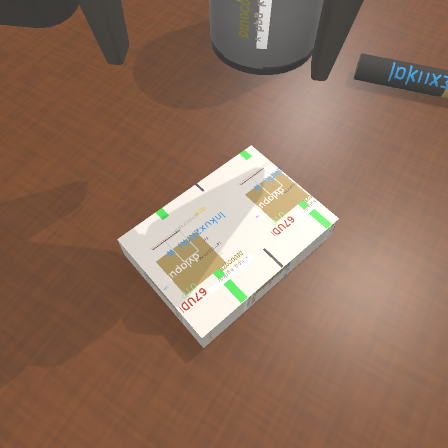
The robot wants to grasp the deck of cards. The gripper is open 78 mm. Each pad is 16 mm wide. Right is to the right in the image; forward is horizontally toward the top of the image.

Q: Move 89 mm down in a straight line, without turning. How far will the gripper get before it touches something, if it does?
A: About 70 mm
